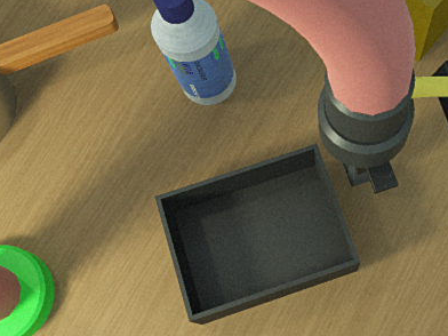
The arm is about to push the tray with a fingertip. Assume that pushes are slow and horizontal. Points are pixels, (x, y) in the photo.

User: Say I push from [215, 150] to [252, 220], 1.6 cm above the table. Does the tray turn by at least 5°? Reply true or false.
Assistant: false
